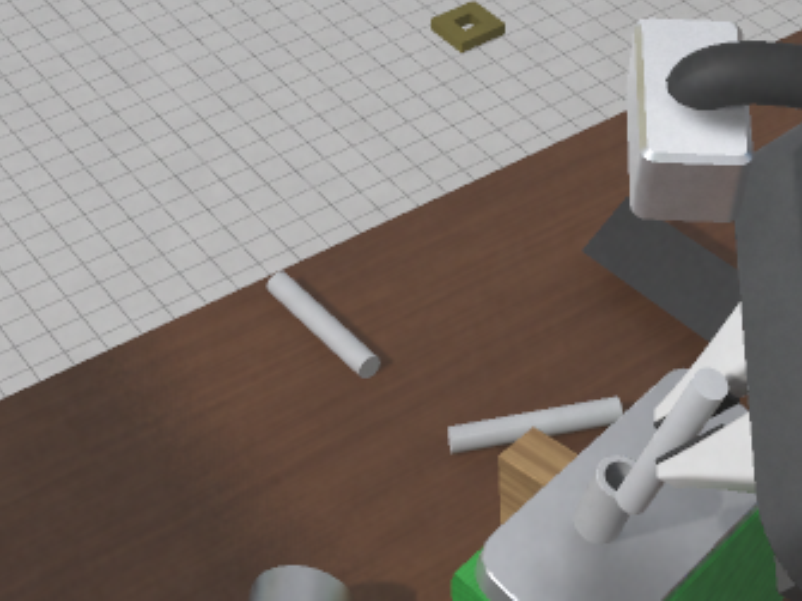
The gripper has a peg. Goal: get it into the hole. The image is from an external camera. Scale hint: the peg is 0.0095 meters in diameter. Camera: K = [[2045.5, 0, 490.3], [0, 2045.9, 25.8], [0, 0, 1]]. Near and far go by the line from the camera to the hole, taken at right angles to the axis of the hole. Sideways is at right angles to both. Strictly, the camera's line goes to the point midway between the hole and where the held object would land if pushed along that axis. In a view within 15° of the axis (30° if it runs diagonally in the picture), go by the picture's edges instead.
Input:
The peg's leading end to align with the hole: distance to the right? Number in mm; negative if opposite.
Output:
-5.6

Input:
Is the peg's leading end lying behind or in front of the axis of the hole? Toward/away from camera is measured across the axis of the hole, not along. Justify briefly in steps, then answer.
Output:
Tip at (632, 499), hole at (621, 476)
Gap along the axis ≈ 6.8 mm
Pushed straight in, it lands at (625, 511)
Its miss has a component of 27.9 px toward the viewer
Scale that way ≈ 2.99 px/mm
Offset = 27.9 / 2.99 = 9.3 mm
Final answer: in front
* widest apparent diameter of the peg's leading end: 35 px
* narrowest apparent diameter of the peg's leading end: 28 px
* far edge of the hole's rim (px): (628, 464)
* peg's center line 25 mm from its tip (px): (662, 454)
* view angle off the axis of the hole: 35°
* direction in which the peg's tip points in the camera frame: [-0.28, 0.64, 0.72]
